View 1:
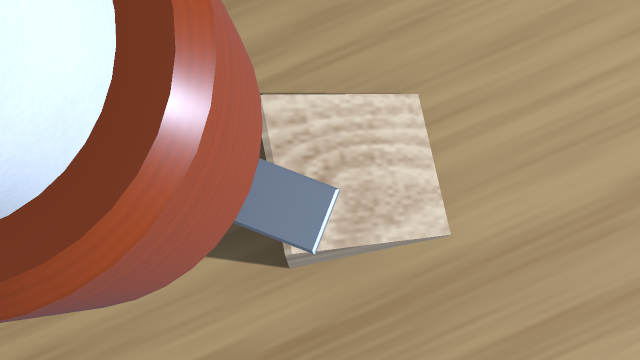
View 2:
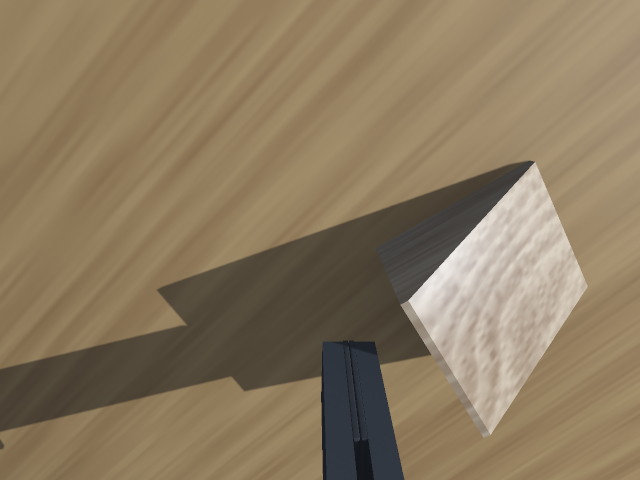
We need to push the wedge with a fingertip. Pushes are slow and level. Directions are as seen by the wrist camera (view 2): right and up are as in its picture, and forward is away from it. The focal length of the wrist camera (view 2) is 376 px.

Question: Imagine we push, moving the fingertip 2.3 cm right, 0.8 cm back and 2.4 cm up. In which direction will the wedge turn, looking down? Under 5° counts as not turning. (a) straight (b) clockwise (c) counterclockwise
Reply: b

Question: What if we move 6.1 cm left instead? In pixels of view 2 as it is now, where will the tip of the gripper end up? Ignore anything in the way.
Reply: (131, 368)
